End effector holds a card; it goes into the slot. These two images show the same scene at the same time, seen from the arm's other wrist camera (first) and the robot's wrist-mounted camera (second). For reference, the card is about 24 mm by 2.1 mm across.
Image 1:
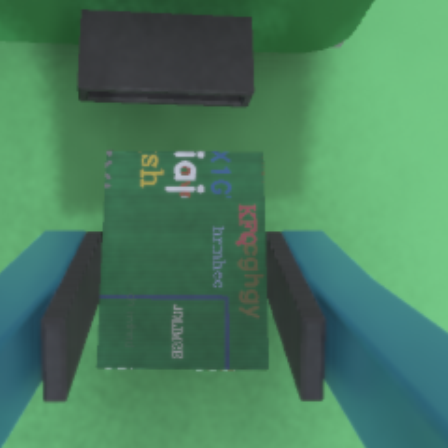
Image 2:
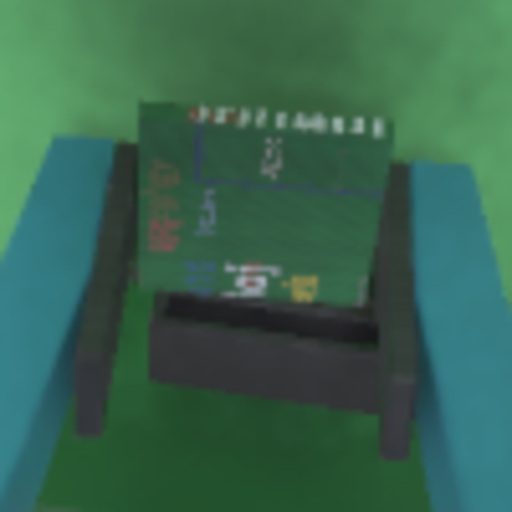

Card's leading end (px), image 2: (251, 289)
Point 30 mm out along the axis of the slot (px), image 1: (163, 285)
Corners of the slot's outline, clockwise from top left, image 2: (170, 292), (389, 324), (386, 346), (166, 313)
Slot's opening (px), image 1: (165, 98)
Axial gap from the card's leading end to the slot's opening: 10 mm
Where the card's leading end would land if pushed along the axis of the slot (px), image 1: (185, 92)
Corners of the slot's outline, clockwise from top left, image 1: (88, 92), (242, 97), (239, 104), (88, 98)

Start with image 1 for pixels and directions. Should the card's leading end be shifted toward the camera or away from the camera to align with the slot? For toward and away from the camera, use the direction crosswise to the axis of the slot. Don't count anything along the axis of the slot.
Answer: Away

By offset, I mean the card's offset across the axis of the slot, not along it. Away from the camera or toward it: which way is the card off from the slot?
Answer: toward
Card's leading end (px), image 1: (184, 153)

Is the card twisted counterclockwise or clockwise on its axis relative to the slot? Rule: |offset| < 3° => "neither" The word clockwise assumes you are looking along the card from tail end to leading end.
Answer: Counterclockwise

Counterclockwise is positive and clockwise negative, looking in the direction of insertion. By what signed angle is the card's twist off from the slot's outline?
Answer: +5°
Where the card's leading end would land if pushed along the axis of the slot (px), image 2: (248, 334)
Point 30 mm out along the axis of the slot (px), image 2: (291, 173)
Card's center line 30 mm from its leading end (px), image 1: (183, 354)
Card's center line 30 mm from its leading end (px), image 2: (265, 130)

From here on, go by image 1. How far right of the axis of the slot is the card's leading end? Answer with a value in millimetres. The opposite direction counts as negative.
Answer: 3

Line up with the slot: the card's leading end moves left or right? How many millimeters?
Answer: Left, 3 mm
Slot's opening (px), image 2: (277, 319)
